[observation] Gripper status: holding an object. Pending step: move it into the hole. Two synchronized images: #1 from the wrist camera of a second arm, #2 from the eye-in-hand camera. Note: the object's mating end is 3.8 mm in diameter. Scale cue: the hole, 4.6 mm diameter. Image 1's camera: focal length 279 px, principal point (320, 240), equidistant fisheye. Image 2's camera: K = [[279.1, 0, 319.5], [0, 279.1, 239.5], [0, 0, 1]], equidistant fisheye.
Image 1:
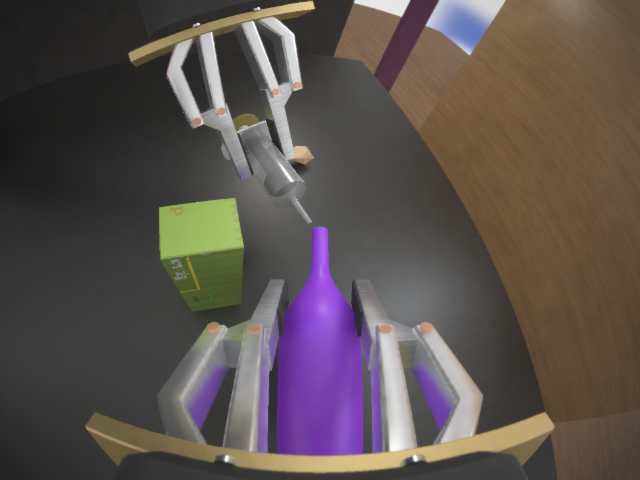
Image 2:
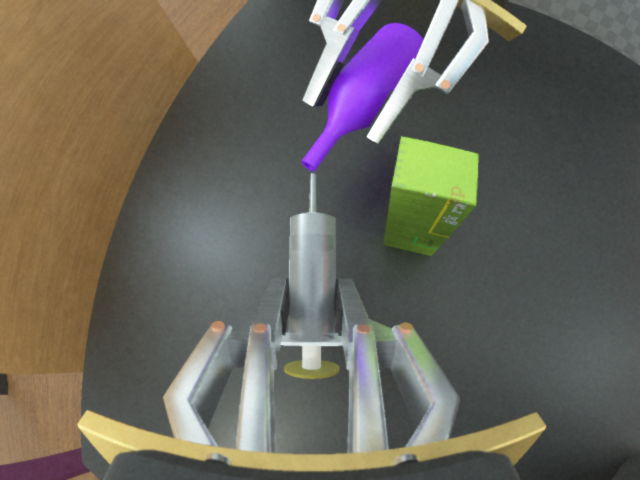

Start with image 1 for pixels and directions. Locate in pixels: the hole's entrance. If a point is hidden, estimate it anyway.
(320, 230)
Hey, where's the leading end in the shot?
(310, 223)
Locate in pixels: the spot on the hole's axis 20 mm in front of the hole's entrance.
(320, 201)
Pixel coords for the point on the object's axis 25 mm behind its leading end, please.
(288, 192)
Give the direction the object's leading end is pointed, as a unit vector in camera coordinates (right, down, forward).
[0.53, 0.75, -0.39]
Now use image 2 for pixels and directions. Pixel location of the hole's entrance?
(308, 166)
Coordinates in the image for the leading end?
(313, 174)
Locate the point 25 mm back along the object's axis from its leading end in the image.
(312, 222)
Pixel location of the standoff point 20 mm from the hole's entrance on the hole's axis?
(286, 196)
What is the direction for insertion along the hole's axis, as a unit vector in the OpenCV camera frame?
[0.54, -0.83, 0.14]
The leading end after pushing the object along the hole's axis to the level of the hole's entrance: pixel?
(316, 169)
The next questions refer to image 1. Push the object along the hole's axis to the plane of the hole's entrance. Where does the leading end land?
(310, 228)
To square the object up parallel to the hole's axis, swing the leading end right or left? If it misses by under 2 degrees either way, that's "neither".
Left
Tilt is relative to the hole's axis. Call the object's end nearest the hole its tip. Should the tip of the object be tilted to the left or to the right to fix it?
The tip should be tilted to the left.
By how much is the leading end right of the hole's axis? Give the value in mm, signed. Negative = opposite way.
-5
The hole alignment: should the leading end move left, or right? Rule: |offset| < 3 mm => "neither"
Right
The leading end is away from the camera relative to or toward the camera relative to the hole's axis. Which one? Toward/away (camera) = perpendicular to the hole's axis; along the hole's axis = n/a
Toward
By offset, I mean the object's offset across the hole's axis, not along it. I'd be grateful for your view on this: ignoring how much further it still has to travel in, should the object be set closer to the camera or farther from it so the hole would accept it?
farther
